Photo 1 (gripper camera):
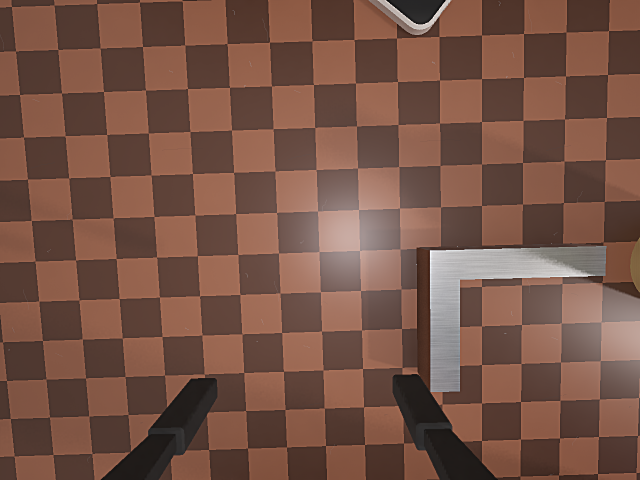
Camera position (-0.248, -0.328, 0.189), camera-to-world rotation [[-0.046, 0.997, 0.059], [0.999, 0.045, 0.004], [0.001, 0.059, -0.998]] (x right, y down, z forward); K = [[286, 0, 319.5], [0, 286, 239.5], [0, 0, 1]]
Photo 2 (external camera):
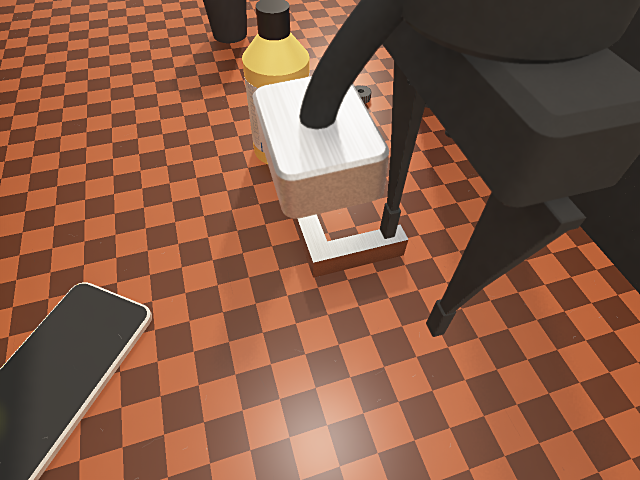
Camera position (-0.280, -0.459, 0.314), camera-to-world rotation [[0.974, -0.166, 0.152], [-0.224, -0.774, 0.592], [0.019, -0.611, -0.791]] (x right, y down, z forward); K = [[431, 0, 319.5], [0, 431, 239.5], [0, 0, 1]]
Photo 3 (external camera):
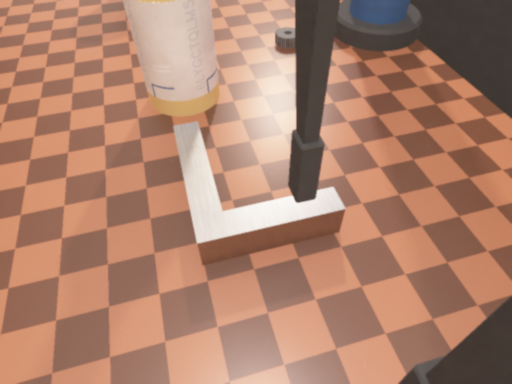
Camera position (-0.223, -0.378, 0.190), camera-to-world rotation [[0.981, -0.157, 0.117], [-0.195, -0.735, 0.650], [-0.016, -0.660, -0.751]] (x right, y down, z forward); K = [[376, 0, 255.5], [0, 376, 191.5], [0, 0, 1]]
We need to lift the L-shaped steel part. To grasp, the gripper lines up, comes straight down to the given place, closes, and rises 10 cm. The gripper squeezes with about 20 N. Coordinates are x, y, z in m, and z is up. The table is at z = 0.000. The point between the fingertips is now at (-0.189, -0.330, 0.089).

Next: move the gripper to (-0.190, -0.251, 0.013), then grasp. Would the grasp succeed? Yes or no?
Yes

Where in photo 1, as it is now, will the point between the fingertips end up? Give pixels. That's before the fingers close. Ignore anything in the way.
(438, 321)
